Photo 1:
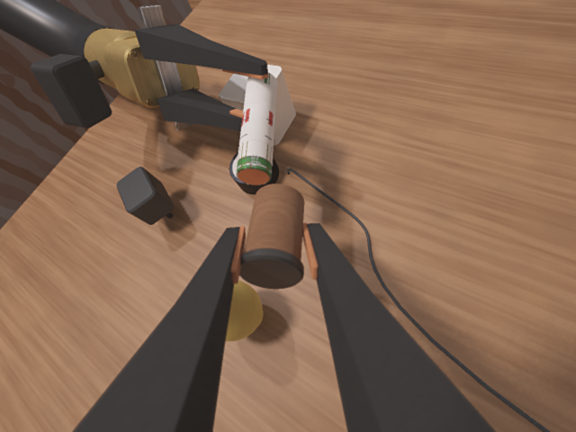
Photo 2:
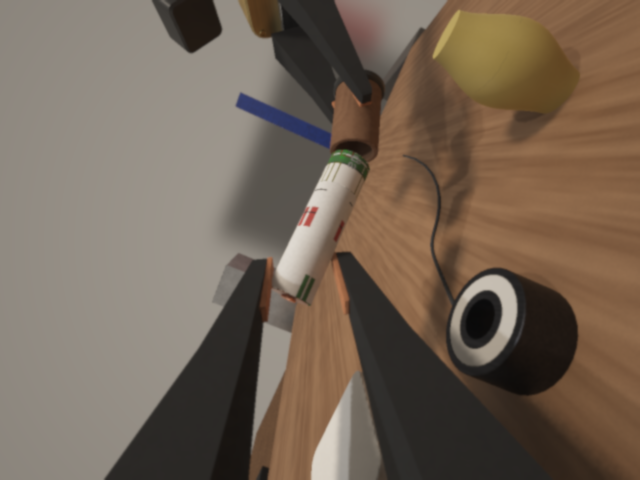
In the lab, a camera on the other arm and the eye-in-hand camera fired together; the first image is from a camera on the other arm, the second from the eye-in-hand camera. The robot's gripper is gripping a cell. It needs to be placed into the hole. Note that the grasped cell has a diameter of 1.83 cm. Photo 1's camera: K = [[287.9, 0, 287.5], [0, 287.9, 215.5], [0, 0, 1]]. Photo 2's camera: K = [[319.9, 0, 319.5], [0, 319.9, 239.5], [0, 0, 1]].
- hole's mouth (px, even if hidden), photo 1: (279, 201)
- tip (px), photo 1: (253, 177)
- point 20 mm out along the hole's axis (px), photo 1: (283, 173)
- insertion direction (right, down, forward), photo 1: [-0.08, 0.77, -0.63]
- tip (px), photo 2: (350, 162)
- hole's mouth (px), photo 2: (353, 152)
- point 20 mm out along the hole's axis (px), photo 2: (350, 188)
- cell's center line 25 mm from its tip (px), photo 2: (329, 210)
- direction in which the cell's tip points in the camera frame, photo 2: [0.40, -0.87, 0.28]
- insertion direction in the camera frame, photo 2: [0.10, -0.95, 0.28]
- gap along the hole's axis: 15 mm
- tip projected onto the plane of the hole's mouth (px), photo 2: (353, 134)
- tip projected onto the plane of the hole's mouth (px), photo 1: (248, 197)

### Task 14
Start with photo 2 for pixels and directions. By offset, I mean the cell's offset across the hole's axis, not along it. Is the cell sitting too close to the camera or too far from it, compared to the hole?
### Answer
Too close

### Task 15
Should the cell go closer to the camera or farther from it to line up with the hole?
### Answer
Farther

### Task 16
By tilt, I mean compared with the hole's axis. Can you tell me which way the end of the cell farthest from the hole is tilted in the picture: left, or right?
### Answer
Left

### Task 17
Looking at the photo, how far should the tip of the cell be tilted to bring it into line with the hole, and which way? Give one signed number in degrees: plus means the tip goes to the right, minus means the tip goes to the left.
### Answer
-17°

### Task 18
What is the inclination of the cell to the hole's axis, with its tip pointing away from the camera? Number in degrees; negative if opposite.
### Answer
2

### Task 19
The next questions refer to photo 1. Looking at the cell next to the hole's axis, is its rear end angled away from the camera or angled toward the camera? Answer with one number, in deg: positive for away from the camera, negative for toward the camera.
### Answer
-17

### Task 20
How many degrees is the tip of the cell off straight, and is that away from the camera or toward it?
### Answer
17°, away from the camera
